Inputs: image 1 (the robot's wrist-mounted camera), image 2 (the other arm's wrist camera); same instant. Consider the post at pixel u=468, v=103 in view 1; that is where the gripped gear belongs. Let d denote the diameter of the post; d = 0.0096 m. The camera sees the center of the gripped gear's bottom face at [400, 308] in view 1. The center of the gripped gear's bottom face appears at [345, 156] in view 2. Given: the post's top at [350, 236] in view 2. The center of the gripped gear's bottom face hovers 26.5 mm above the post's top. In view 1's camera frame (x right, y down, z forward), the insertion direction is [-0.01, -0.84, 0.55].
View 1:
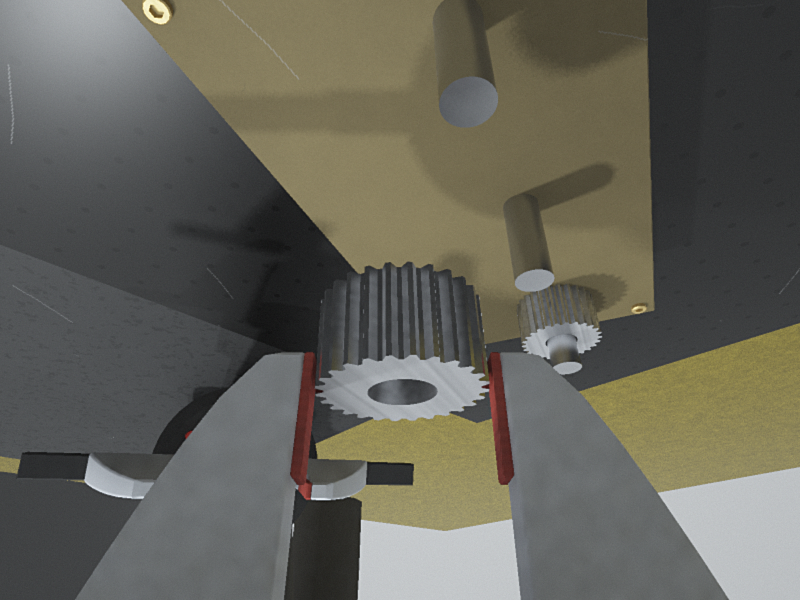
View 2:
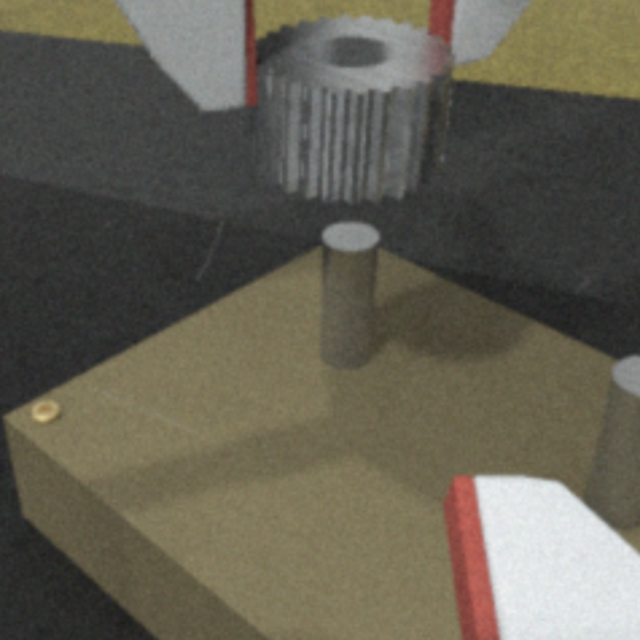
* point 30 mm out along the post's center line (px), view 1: [486, 246]
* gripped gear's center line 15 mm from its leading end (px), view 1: [402, 391]
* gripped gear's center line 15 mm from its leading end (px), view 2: [351, 52]
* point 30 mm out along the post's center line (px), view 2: [358, 67]
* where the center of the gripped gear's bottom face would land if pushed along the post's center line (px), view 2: [339, 313]
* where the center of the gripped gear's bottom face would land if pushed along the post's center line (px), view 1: [399, 194]
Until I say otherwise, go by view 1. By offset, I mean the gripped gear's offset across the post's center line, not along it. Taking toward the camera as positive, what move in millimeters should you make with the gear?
20 mm
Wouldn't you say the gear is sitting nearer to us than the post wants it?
No
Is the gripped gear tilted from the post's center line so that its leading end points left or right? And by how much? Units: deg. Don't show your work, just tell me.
left, 0.7 degrees
